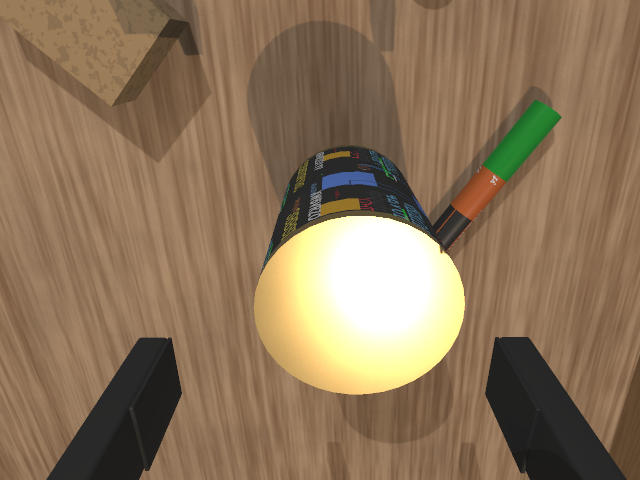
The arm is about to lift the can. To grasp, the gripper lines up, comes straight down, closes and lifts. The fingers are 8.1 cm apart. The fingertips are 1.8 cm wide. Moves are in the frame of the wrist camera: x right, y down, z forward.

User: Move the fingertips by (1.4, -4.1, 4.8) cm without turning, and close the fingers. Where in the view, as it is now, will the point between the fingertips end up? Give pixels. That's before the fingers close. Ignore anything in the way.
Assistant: (365, 218)

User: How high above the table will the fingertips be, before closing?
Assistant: 8.9 cm

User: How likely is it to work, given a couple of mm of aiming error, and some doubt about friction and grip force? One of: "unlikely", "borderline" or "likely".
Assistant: borderline
